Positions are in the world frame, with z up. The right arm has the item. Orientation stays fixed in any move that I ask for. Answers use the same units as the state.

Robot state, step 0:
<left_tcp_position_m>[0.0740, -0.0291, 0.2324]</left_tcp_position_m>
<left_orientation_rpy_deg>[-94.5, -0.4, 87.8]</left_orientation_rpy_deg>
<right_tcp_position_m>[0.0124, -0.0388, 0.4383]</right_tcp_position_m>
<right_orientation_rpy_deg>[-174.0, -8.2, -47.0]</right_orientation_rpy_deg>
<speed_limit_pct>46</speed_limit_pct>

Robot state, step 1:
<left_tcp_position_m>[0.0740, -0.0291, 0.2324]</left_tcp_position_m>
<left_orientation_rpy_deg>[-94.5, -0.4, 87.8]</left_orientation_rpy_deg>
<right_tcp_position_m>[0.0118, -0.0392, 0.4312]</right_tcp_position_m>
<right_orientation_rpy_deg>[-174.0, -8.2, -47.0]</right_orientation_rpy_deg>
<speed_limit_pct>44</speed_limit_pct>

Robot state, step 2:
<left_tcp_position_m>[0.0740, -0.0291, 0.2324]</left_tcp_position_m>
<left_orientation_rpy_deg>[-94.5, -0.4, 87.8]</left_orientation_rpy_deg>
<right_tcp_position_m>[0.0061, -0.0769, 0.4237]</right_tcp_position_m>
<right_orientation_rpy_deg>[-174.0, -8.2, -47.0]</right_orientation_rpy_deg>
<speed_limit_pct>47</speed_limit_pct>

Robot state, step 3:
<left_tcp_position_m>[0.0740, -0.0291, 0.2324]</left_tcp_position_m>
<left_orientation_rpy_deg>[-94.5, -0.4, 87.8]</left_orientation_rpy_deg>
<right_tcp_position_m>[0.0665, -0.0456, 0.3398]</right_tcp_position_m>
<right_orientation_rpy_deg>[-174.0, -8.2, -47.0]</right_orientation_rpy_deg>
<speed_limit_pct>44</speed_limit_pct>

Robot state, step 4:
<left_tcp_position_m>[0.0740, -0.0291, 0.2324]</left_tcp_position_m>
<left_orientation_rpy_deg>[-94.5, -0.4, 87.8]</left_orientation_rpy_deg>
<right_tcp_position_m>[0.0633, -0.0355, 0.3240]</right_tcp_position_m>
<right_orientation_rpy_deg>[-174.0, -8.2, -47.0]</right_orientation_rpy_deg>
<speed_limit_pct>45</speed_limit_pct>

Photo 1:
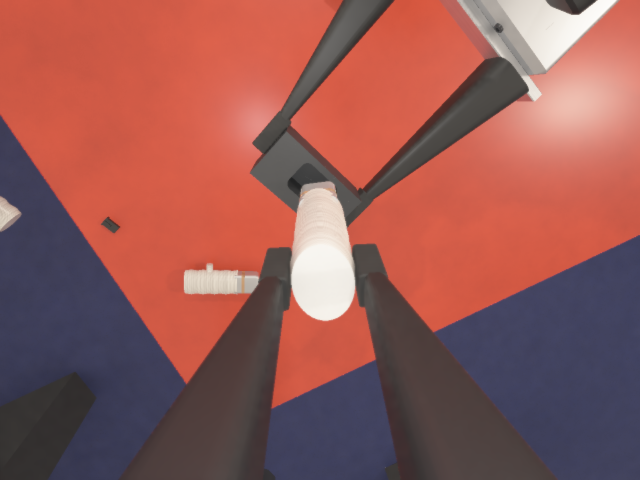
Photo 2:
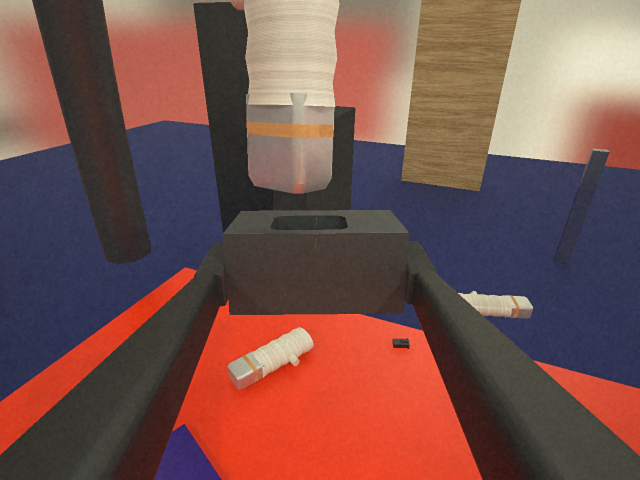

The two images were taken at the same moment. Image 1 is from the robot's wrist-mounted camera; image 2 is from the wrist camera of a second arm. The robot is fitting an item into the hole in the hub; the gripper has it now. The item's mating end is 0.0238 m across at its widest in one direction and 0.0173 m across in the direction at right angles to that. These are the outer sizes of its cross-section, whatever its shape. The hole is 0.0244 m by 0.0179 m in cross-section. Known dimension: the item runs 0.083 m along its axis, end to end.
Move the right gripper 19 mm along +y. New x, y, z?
[0.0633, -0.0165, 0.3240]
